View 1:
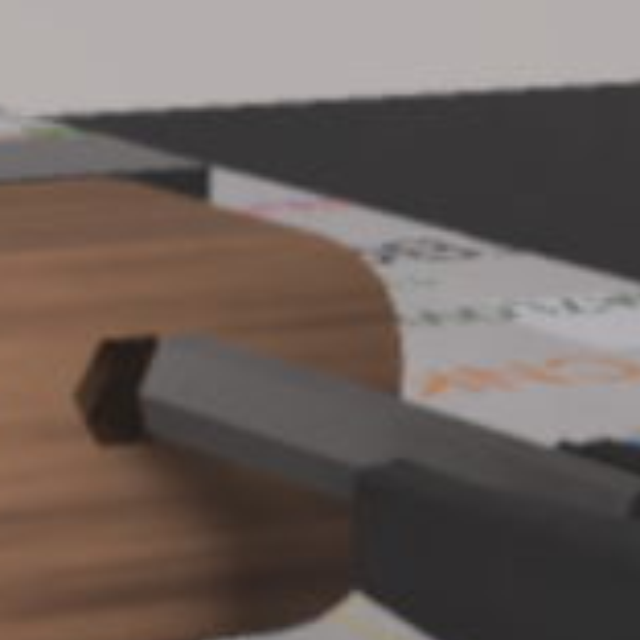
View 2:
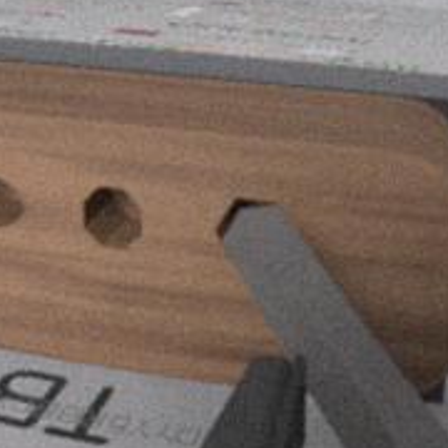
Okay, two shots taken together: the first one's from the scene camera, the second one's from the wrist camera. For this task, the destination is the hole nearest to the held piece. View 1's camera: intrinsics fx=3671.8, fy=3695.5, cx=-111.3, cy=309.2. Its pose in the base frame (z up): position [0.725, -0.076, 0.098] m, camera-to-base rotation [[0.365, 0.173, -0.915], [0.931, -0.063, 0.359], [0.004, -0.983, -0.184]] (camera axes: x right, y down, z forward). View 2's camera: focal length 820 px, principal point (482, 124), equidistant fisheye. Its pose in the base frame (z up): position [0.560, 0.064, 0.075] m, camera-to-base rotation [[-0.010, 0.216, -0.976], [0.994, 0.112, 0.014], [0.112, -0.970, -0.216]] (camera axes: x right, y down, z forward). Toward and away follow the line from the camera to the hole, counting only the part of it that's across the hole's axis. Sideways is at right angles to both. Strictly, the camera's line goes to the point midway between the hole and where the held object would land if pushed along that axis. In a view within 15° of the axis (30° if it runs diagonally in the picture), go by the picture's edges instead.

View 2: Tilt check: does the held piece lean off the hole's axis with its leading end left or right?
Left
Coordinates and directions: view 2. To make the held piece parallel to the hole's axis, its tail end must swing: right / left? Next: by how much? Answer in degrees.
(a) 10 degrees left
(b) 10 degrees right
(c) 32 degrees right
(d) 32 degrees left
d
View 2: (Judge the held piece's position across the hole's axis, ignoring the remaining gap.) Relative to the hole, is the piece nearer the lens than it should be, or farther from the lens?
Nearer
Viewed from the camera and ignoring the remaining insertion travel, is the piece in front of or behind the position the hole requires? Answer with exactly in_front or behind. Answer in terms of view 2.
in_front
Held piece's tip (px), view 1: (167, 381)
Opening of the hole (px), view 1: (127, 391)
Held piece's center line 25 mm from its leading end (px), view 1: (463, 479)
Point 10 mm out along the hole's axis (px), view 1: (194, 416)
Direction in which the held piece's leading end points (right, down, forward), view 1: [-0.82, -0.27, 0.50]
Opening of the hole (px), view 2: (255, 234)
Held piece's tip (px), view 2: (257, 236)
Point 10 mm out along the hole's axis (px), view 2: (237, 269)
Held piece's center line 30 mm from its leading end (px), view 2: (381, 421)
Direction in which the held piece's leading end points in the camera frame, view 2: [-0.53, -0.41, 0.74]
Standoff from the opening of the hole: 4.2 mm
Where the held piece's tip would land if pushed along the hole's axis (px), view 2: (264, 223)
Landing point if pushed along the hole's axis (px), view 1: (139, 370)
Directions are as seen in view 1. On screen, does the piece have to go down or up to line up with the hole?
Down
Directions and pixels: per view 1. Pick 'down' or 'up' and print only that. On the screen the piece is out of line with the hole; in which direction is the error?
up
